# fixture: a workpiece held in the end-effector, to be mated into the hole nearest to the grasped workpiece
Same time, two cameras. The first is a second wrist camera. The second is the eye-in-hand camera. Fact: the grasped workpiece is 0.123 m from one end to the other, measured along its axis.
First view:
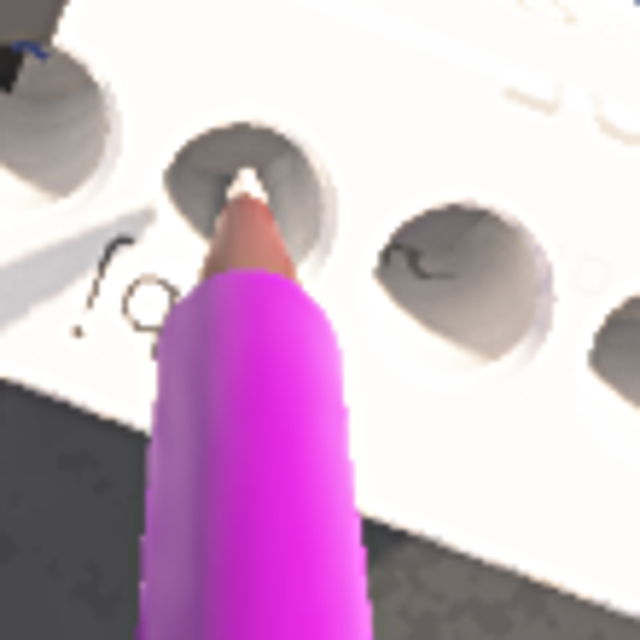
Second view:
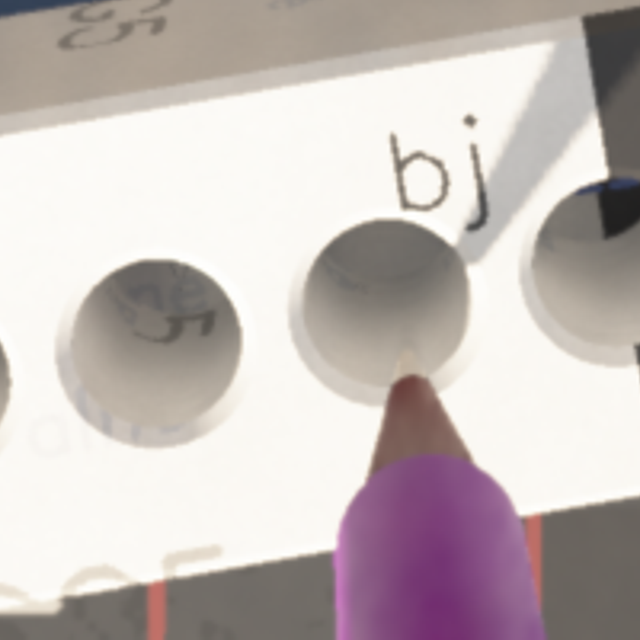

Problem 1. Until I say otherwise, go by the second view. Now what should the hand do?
Move the workpiece 2 mm to the left and 4 mm nearer to the camera. Then slide it straight in.
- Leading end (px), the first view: (245, 177)
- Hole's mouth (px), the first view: (240, 213)
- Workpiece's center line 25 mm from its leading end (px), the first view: (248, 307)
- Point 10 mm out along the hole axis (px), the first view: (244, 264)
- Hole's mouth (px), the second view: (388, 308)
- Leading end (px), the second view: (407, 357)
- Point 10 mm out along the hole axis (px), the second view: (389, 355)
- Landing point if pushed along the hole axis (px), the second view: (406, 349)
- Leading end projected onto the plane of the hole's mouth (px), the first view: (244, 169)
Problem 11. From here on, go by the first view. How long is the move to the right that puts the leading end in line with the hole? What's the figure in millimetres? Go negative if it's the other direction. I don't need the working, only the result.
-1
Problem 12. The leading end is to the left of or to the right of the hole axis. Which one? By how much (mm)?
Right, 1 mm
